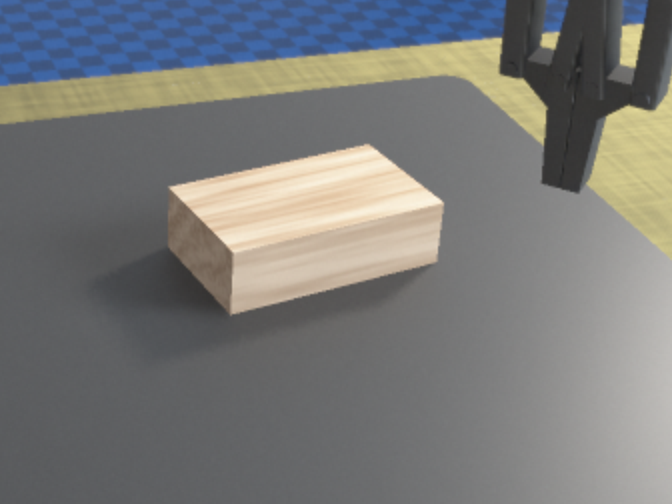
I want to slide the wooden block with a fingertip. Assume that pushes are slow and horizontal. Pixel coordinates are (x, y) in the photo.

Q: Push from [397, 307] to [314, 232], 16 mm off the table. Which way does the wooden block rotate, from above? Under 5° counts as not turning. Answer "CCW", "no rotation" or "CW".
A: no rotation
